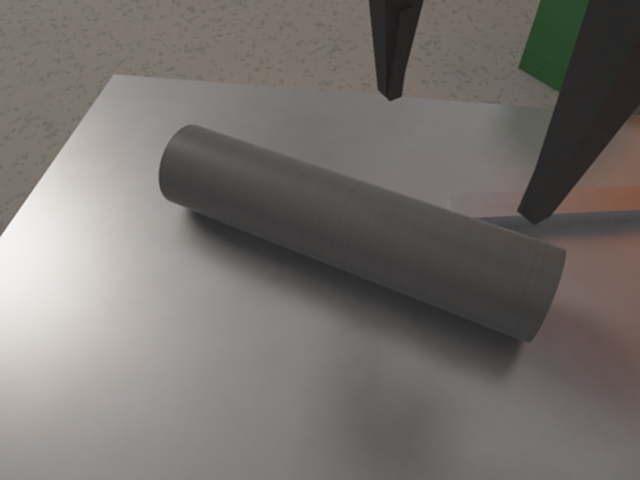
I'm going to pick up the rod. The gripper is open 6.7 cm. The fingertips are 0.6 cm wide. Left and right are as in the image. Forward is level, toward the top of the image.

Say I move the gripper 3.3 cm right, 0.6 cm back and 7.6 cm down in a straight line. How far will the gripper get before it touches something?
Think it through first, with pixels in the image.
Path of the gripper's tip: (452, 148) to (494, 285)
Height above the table: 8.2 cm to 0.6 cm
After 4.9 cm, a finger hits the rod at (546, 293).
Answer: About 4.9 cm
